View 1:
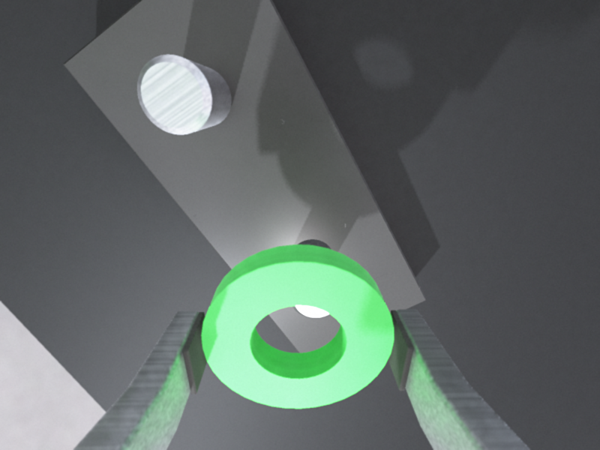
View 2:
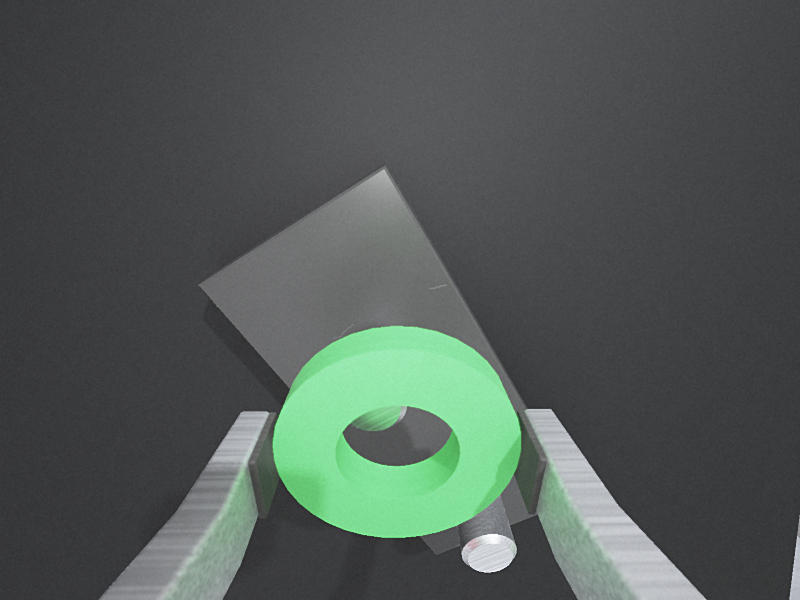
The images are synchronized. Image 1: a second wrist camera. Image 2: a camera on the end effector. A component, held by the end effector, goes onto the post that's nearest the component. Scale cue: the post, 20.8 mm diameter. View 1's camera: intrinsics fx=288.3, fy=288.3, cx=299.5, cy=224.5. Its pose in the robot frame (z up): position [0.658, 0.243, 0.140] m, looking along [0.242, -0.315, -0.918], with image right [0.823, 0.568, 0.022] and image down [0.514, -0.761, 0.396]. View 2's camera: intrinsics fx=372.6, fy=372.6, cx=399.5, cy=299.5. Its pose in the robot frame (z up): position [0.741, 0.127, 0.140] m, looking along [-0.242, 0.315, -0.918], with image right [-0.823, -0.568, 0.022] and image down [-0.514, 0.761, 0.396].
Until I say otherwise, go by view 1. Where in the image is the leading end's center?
(297, 320)

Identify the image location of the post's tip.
(316, 299)

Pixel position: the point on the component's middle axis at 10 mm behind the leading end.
(298, 342)

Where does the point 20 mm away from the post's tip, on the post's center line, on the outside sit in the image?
(321, 340)

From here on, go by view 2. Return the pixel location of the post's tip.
(372, 409)

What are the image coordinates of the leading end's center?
(397, 424)

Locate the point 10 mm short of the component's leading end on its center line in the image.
(397, 453)

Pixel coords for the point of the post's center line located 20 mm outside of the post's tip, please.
(368, 463)

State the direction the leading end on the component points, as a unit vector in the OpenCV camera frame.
[-0.02, -0.40, 0.92]

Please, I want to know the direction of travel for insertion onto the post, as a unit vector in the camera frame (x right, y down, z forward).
[-0.02, -0.40, 0.92]

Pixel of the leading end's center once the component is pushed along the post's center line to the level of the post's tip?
(396, 403)

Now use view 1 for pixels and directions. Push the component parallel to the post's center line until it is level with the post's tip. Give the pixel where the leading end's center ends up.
(297, 304)

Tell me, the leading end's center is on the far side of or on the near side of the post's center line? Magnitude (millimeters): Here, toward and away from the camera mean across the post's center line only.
far side, 1.5 mm

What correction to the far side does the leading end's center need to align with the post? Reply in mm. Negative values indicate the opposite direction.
-1.5

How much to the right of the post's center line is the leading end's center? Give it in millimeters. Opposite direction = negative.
-7.3
